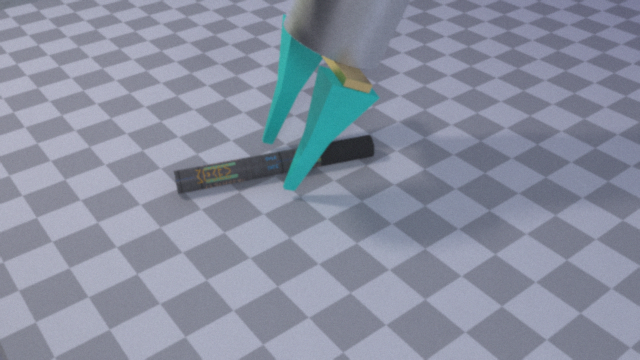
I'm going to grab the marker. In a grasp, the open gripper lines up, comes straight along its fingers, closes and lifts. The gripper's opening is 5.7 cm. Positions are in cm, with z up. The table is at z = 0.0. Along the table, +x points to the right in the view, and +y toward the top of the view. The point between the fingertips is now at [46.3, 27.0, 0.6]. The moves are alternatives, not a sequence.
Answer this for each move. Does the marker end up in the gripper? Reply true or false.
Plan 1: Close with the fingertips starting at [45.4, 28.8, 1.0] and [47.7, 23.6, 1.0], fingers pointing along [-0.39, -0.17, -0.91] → true
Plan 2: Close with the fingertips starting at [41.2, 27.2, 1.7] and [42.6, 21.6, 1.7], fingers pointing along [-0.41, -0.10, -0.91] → false
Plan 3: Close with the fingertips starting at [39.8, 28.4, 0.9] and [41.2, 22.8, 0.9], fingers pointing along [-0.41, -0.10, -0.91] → true
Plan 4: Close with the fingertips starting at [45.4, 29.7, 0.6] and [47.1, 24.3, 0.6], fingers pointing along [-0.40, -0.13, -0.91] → true
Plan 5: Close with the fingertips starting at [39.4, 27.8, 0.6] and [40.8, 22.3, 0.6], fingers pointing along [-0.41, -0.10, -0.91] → true
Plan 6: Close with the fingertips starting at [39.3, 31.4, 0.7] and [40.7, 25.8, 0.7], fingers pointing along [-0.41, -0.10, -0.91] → false
